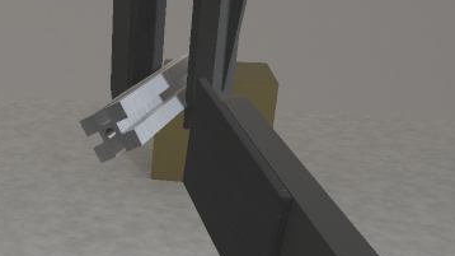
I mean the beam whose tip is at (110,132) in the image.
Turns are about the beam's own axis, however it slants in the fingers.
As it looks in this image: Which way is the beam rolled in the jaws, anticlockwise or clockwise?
anticlockwise

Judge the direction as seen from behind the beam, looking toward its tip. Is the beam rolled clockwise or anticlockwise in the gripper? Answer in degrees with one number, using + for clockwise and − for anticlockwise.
31

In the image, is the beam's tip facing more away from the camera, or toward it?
toward

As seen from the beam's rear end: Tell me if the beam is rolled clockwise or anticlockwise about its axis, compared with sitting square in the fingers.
clockwise

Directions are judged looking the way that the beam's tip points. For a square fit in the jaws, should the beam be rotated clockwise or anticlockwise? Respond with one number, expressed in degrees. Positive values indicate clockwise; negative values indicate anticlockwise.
-31
